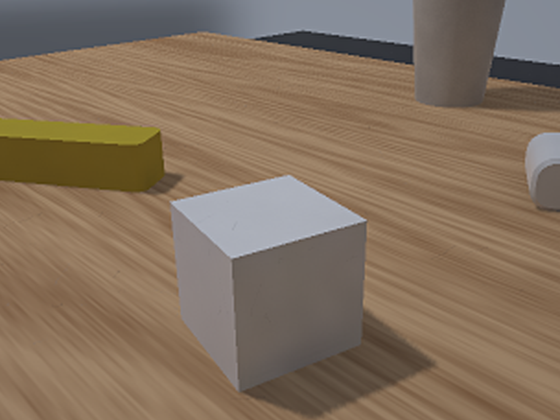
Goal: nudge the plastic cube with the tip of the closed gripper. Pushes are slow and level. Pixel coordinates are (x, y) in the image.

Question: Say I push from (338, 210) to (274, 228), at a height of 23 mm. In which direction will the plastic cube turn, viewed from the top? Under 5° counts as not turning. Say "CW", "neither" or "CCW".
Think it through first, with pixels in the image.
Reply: In the image, it goes mostly left.
The center of mass is at (266, 273). Projected to the push's height, it's at (266, 267).
The push's line passes above the center of mass.
Pushing left, above the center of mass, turns it counterclockwise.
Answer: CCW
